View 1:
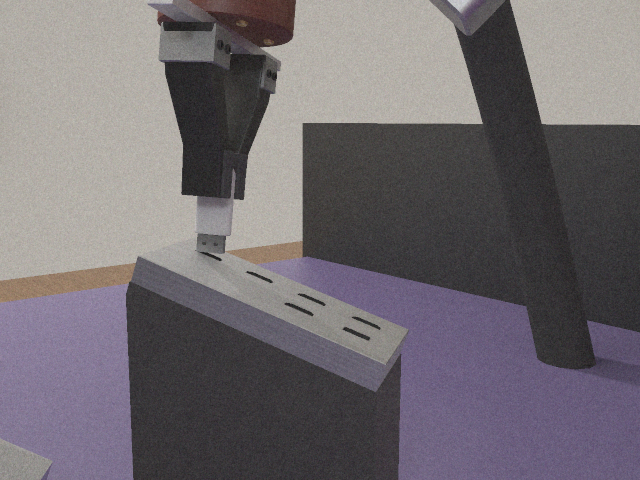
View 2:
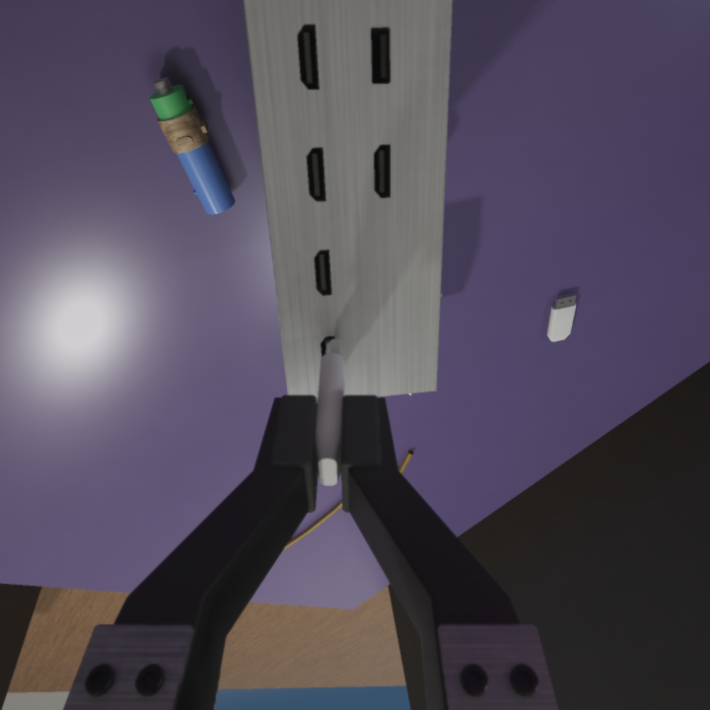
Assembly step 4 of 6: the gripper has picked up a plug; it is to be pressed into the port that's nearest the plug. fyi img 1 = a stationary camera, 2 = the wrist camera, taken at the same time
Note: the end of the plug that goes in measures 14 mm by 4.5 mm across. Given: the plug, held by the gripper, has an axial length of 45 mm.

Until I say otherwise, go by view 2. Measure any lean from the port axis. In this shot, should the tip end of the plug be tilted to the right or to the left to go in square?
It should be tilted to the left.

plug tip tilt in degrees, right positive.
10

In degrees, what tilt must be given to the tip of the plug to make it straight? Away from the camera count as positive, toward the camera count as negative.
+15°

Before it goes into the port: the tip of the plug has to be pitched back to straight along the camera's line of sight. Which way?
Away from the lens

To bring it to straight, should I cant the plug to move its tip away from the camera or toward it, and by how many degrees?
Tip away from the camera, 15°

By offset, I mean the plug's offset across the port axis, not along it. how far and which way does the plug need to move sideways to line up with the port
2 mm left

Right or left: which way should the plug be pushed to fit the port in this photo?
It should be pushed to the left.

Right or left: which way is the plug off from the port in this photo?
It's off to the right.

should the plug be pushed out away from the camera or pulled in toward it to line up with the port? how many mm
pushed out away from the camera, 1 mm

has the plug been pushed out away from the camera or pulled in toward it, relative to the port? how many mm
pulled in toward the camera, 1 mm
